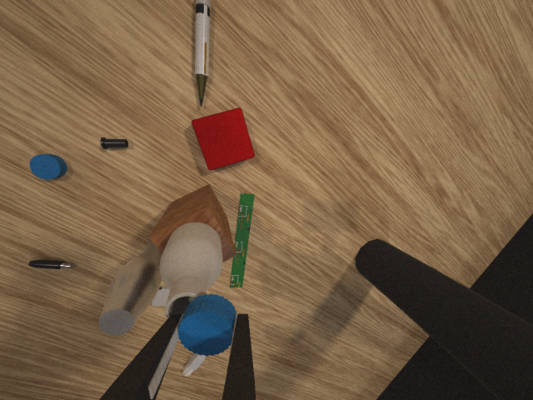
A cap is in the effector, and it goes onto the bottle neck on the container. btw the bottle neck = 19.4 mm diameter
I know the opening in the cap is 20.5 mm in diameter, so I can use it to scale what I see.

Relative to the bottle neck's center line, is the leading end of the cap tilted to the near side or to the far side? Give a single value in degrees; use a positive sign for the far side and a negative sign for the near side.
-3
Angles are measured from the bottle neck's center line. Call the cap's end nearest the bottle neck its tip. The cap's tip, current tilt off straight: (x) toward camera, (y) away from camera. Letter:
x
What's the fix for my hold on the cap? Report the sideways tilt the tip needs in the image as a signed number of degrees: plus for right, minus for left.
-13°
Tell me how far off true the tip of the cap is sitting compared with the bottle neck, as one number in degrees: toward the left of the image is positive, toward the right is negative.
-13°
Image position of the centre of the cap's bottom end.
(211, 315)
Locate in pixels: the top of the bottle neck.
(185, 309)
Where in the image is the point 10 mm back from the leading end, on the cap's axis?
(206, 332)
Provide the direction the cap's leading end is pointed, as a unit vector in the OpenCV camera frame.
[-0.01, -0.27, 0.96]
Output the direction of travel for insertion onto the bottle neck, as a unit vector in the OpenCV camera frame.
[-0.24, -0.25, 0.94]
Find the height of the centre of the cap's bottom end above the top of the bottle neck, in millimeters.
4.2 mm
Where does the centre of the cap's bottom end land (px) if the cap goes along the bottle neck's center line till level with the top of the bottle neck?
(211, 309)
